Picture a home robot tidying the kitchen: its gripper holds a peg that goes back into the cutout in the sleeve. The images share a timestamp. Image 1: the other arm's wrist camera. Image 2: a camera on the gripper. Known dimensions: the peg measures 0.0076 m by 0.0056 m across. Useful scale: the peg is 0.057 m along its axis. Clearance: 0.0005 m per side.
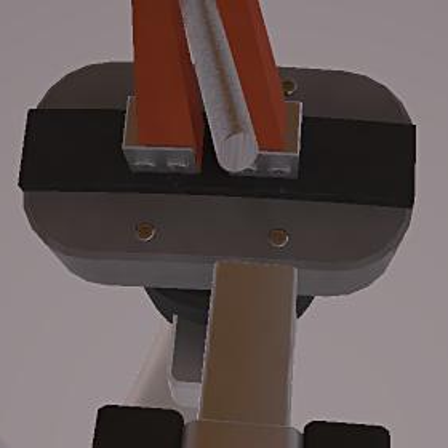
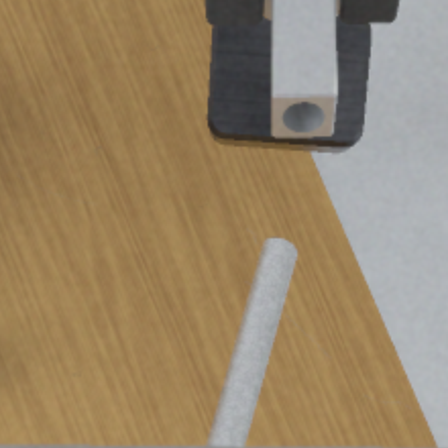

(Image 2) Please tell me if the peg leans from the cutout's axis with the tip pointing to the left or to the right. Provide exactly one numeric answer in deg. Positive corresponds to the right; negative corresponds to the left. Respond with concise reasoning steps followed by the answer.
Tip at (280, 248)
30 mm back along its center line: (230, 426)
If it were straight, that would be at (281, 432)
The difference has a component of 50.1 px to the left
At about 6.61 px/mm, that's 50.1 / 6.61 = 7.6 mm
Its tail end leans asin(7.6 / 30) = 15° that way, so its tip points to the right
So: 15
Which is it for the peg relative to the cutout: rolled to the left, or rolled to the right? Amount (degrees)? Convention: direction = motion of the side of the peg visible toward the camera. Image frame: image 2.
left, 2°
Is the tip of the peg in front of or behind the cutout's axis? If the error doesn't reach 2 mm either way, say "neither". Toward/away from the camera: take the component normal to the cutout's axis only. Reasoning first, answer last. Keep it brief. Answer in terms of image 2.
Tip at (280, 248), cutout at (303, 117)
Gap along the axis ≈ 20.5 mm
Pushed straight in, it lands at (279, 131)
Its miss has a component of 13.0 px away from the viewer
Scale that way ≈ 3.45 px/mm
Offset = 13.0 / 3.45 = 3.8 mm
So: behind
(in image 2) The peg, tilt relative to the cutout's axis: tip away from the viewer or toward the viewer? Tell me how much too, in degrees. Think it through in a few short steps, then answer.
If it were straight, the peg would be seen about 65° from end-on
It's seen about 65° from end-on
Its tail end leans 65 - 65 = 0°
So: 0°
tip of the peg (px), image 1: (237, 153)
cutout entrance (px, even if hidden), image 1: (254, 291)
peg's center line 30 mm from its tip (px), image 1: (203, 25)
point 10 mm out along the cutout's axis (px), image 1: (258, 231)
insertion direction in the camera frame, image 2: [0.00, -0.98, 0.22]
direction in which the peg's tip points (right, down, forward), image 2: [0.26, -0.94, 0.21]
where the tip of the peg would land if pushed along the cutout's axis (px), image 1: (225, 269)
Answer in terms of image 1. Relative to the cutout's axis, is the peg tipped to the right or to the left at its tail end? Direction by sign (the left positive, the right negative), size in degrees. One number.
15
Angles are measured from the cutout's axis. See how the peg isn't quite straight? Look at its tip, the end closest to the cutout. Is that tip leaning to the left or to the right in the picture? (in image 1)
Right
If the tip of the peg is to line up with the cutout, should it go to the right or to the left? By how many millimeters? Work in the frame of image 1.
right, 3.8 mm
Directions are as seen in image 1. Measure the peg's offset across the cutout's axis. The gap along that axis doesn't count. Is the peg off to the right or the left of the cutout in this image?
The left
